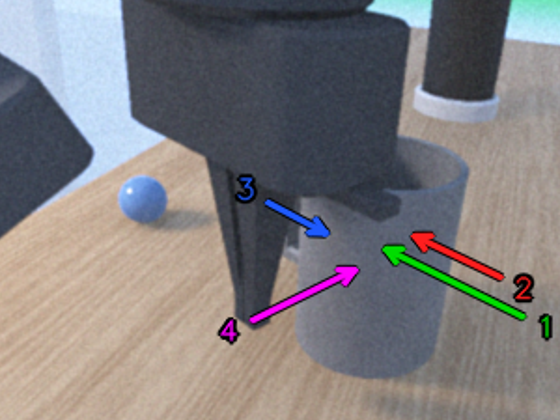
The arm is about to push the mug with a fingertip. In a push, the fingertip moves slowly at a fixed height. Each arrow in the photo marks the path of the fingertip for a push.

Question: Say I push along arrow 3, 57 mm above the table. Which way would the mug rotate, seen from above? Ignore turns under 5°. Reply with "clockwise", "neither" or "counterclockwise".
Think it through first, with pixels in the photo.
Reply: The push goes from (267, 202) to (325, 233).
In the photo, it goes mostly right.
The center of mass is at (363, 257). Projected to the push's height, it's at (367, 226).
The push's line passes below the center of mass.
Pushing right, below the center of mass, turns it counterclockwise.
Answer: counterclockwise
